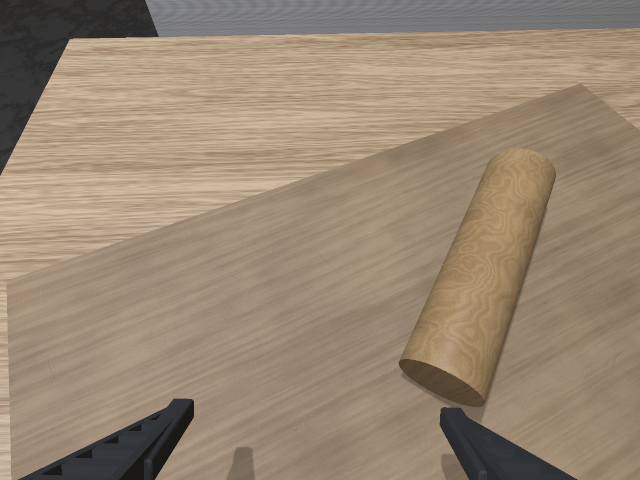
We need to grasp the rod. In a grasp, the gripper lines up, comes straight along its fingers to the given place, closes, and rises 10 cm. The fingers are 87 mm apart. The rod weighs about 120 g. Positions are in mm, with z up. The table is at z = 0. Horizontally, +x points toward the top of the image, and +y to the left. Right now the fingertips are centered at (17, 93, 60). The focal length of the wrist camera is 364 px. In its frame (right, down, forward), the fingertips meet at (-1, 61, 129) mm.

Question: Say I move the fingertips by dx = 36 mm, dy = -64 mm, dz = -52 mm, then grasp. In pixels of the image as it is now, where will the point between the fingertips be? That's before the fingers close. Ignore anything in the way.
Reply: (438, 347)

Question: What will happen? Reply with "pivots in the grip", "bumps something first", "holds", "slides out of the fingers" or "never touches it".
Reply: holds

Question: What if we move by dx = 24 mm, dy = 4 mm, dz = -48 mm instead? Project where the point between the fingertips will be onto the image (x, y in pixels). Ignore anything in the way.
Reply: (308, 370)

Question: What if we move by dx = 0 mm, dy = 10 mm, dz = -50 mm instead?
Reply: (296, 422)

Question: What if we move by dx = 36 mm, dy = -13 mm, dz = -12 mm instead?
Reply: (346, 324)

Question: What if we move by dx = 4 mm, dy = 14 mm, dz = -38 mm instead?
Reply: (285, 410)

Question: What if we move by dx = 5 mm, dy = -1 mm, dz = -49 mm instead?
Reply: (318, 411)

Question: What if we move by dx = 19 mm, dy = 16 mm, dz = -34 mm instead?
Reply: (281, 373)

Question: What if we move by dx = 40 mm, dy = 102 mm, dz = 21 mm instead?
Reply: (33, 284)

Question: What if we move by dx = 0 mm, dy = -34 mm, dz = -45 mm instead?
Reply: (390, 422)
